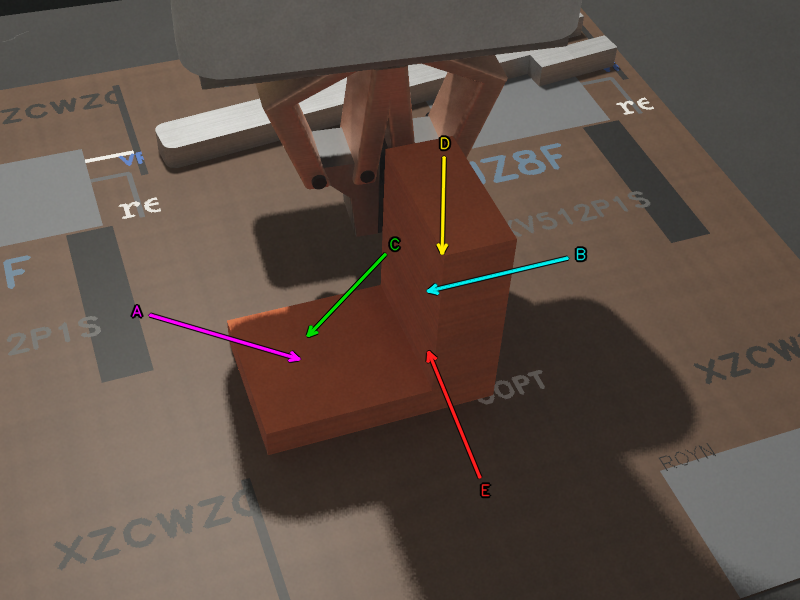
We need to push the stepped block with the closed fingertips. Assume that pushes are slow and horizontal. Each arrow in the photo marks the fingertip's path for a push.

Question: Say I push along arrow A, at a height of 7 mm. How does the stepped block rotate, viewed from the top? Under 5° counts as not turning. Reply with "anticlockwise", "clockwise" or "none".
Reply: anticlockwise
